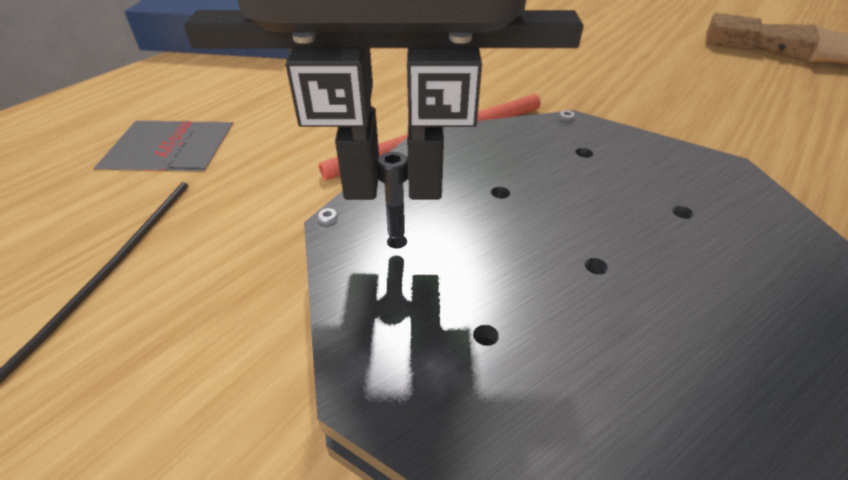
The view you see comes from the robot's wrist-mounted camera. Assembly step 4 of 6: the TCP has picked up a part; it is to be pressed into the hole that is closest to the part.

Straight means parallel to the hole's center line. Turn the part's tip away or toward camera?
away

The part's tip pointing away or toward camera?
toward

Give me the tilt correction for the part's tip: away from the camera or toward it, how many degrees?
Away from the camera, 2.5°

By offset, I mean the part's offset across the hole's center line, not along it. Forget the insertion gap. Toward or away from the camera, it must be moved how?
Away from the camera

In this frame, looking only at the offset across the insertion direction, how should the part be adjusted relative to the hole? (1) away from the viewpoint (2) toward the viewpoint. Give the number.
1

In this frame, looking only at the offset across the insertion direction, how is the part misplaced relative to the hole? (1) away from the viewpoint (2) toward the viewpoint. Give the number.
2
